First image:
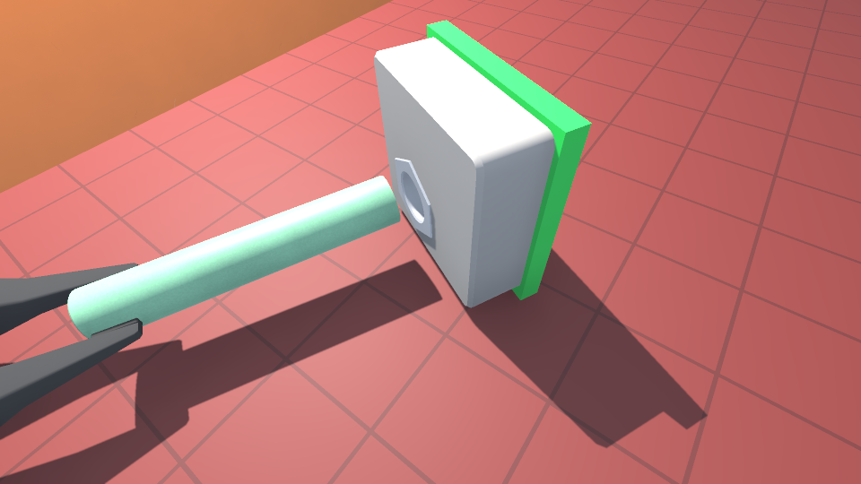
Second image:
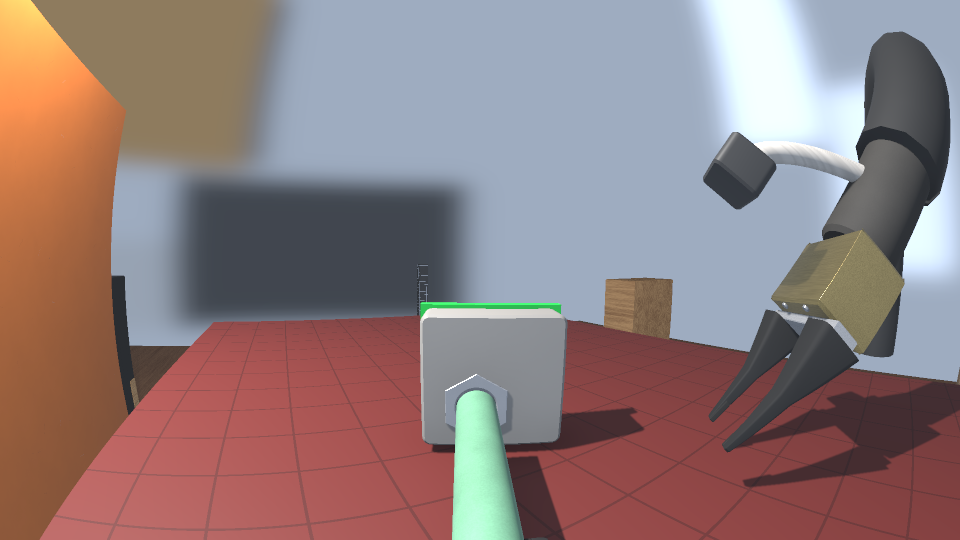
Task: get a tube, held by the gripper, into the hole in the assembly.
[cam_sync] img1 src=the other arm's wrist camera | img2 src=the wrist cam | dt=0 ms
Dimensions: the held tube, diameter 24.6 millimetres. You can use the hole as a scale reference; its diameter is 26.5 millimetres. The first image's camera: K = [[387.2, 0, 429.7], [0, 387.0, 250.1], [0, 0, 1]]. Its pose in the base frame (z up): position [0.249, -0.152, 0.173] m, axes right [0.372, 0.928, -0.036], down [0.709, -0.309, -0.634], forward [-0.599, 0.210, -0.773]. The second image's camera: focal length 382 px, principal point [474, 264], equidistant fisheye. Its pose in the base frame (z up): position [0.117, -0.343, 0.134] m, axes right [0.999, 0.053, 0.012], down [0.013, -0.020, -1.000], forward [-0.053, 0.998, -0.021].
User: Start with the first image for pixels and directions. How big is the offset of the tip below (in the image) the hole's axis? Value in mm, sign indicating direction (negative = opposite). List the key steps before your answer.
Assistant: Tip at [390, 199], hole at [412, 197]
Gap along the axis ≈ 11.6 mm
Pushed straight in, it lands at [411, 191]
Its miss has a component of 6.3 px toward the top of the picture
Scale that way ≈ 1.97 px/mm
Offset = 6.3 / 1.97 = 3.2 mm
So: -3.2

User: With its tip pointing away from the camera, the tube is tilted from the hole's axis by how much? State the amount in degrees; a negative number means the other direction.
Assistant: -1

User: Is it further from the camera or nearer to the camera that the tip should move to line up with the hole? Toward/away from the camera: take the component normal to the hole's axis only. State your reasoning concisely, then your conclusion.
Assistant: The first image: tip at [390, 199], hole at [412, 197]
The second image: tip at [476, 408], hole at [476, 407]
Let g be the gap along the axis, d the offset away from the first image's camera, and s the offset downward in the first image
s ≈ -3.2 mm
In the first image it looks 10.5 mm out along the axis: 0.96 g + 0.27 d = 10.5
In the second image it looks 0.1 mm across the axis (right is positive): -0.78 d + 0.63 s = 0.1
Solving: g = 11.7 mm, d = -2.7 mm
So: further
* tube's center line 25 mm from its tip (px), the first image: [343, 217]
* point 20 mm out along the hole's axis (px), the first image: [376, 211]
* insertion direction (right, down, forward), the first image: [0.89, -0.37, 0.26]
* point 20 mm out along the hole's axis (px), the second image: [477, 420]
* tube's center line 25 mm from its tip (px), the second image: [477, 426]
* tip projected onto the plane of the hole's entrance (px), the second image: [475, 401]

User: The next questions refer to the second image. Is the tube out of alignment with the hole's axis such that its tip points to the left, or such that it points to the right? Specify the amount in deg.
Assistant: 0°
